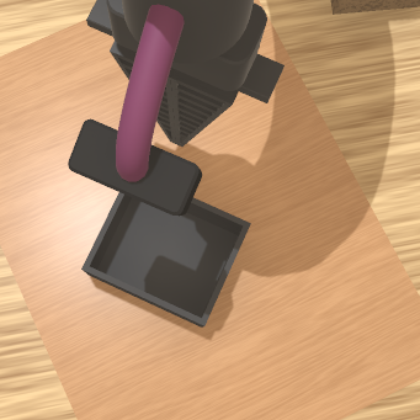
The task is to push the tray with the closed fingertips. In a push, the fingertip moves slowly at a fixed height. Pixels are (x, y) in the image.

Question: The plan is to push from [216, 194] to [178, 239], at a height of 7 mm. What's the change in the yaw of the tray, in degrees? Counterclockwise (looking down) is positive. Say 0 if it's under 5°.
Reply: 0
